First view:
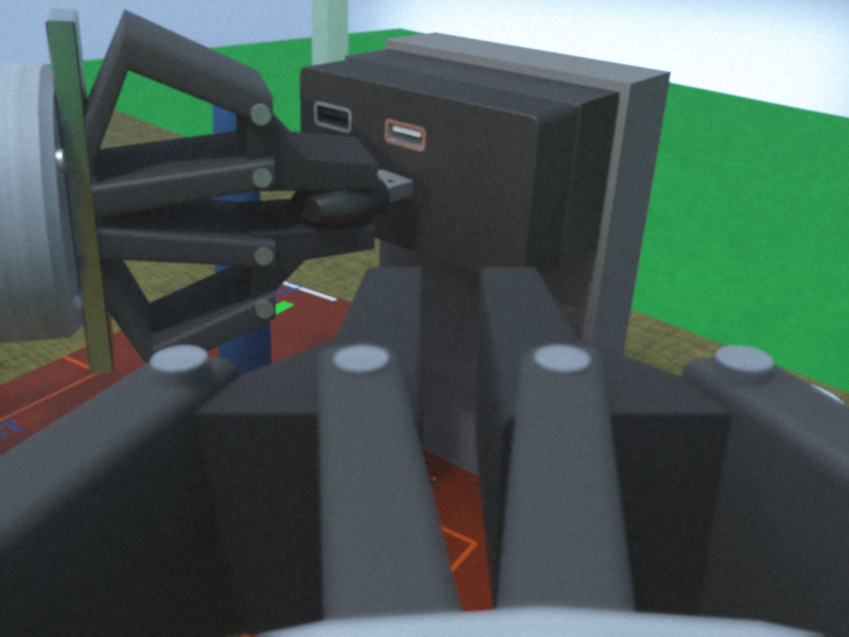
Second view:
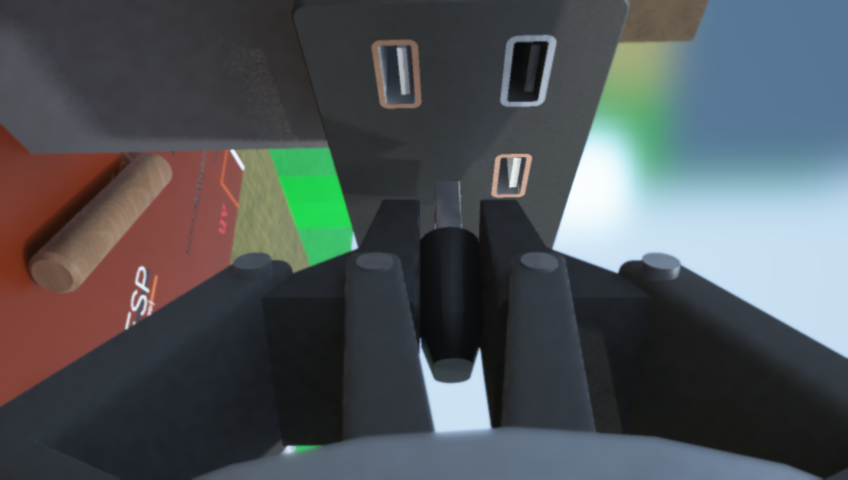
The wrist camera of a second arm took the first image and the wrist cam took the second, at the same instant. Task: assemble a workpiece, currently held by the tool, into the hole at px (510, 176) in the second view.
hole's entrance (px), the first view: (404, 135)
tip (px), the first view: (396, 182)
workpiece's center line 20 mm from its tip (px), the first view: (345, 197)
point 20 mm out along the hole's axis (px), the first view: (356, 148)
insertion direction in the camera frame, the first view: [0.61, -0.33, 0.72]
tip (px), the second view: (446, 199)
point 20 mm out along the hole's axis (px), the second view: (518, 270)
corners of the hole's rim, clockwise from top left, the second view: (500, 157), (526, 156), (520, 194), (496, 194)
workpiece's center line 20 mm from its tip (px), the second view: (449, 293)
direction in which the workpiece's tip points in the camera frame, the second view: [-0.01, -0.84, 0.54]
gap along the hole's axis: 4.2 mm
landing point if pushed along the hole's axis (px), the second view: (446, 181)
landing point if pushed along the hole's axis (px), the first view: (406, 179)

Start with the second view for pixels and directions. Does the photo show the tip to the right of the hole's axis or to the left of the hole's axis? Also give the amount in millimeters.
12.4 mm left

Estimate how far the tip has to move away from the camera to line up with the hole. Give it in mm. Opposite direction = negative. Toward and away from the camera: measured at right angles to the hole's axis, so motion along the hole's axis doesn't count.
-0.3

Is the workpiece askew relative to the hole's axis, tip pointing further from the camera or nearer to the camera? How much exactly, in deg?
3 deg further

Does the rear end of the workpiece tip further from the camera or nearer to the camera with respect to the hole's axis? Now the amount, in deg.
3 deg nearer
